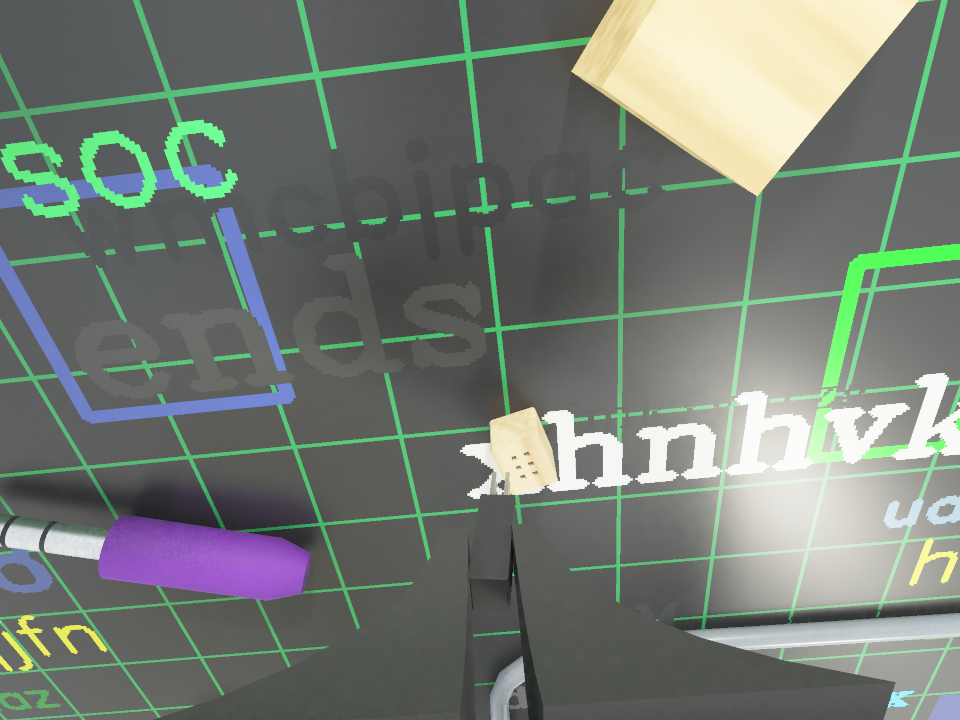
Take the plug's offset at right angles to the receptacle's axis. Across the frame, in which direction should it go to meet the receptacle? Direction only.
right
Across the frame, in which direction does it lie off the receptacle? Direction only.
left
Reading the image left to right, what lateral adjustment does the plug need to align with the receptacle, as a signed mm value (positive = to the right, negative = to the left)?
+4.7 mm
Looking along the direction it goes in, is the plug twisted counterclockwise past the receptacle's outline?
No.
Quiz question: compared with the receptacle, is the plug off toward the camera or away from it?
Away from it
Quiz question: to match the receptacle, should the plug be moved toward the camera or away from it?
Toward it
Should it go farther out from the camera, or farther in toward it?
Farther in toward the camera, 2.0 mm.
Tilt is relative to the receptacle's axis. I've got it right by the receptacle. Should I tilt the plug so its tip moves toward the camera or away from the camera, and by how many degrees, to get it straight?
Tip away from the camera, 2°
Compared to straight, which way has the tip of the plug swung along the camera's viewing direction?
Toward the camera
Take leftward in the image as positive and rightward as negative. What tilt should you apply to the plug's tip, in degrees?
7°
